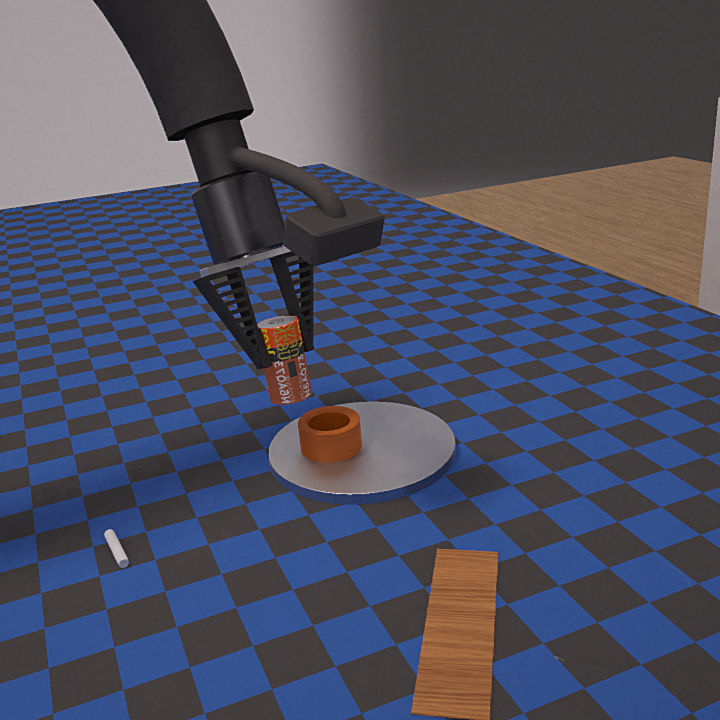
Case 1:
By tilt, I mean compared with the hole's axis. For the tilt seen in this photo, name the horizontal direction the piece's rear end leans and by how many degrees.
Left, 5°
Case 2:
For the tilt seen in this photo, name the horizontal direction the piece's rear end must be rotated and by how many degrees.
Right, 5°
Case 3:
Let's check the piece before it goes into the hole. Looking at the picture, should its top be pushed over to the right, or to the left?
Right
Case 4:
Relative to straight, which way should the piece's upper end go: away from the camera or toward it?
Its upper end should go toward the camera.
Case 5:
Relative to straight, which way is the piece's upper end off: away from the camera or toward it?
Its upper end is off away from the camera.
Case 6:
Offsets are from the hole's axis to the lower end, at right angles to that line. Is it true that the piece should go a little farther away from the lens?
Yes
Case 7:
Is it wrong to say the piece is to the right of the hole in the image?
Yes
